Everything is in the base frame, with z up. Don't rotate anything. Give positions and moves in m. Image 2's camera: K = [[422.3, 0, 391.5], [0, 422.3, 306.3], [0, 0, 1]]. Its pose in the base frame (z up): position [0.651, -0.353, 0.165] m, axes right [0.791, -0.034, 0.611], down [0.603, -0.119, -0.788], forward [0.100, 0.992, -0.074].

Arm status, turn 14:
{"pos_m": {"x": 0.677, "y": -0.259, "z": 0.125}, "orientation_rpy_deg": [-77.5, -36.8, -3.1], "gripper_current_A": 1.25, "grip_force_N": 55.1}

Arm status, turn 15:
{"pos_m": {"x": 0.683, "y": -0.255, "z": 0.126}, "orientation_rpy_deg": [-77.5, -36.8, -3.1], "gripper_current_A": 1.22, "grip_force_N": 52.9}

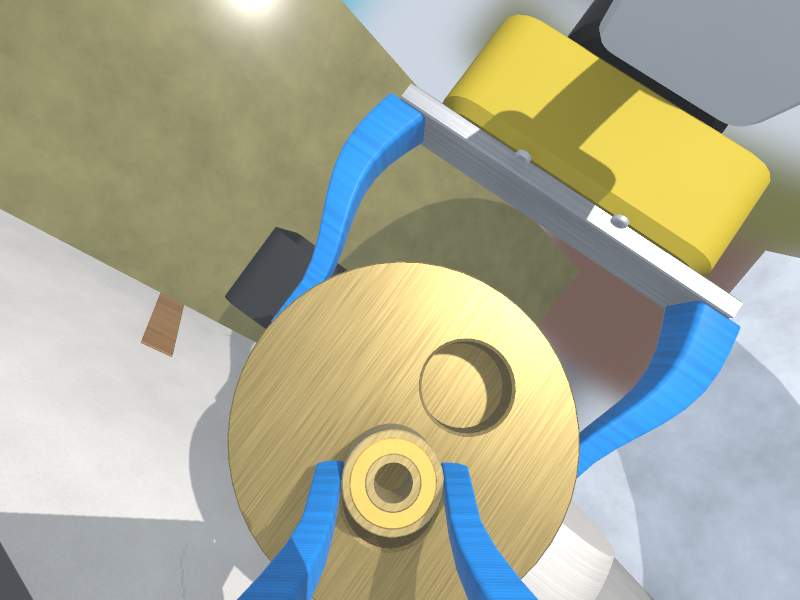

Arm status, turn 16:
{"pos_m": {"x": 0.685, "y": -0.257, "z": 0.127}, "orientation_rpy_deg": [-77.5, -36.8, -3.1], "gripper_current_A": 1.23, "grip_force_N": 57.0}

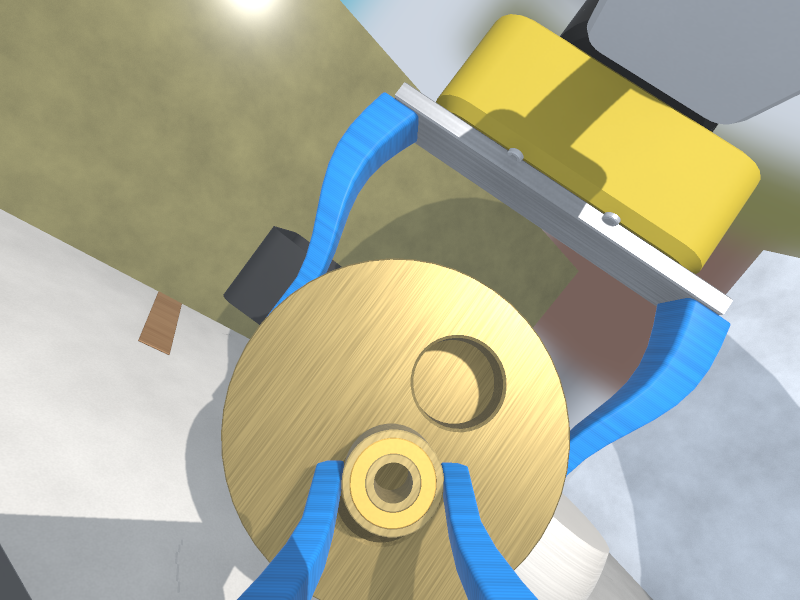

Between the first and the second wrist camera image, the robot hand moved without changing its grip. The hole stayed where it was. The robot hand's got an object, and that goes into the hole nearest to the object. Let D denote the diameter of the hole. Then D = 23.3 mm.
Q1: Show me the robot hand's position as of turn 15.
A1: {"x": 0.683, "y": -0.255, "z": 0.126}

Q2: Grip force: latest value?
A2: 57.0 N

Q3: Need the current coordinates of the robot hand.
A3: {"x": 0.685, "y": -0.257, "z": 0.127}
